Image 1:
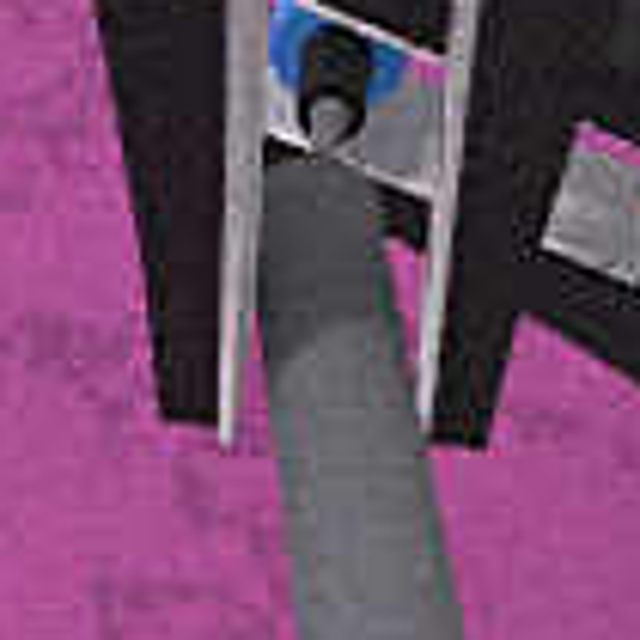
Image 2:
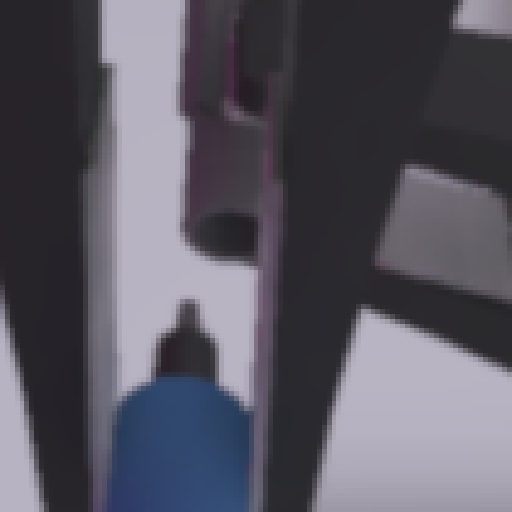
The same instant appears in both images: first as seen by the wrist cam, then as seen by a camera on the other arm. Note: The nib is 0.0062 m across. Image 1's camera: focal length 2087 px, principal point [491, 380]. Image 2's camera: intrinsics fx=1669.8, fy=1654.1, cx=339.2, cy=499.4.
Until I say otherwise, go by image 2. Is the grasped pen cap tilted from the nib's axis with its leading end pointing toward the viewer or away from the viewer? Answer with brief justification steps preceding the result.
Leading end at [232, 234]
10 mm back along its center line: [236, 155]
If it were straight, that would be at [234, 169]
The difference has a component of 15.2 px toward the viewer
At about 8.09 px/mm, that's 15.2 / 8.09 = 1.9 mm
Its rear end leans asin(1.9 / 10) = 11° that way, so its leading end points away from the viewer
Final answer: Away
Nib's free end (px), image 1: [324, 155]
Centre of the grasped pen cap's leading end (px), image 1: [311, 206]
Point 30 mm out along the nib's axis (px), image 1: [290, 419]
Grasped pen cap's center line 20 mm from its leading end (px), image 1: [343, 402]
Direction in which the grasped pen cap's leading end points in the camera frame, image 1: [-0.16, -0.70, 0.70]
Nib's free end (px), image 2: [189, 306]
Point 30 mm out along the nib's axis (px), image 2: [200, 105]
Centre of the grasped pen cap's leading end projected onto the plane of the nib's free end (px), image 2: [229, 318]
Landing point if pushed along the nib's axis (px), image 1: [323, 113]
